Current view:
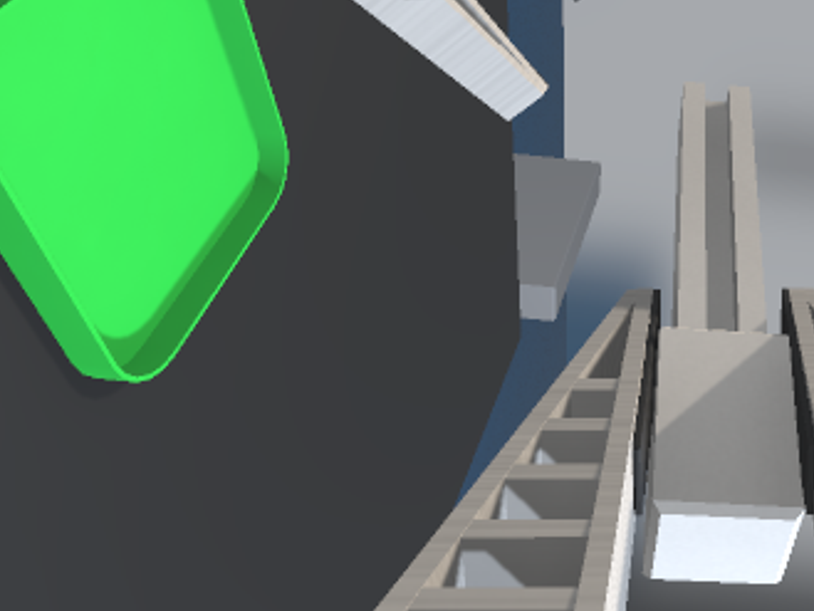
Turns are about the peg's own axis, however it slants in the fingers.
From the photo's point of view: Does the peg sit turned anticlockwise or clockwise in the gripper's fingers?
Clockwise
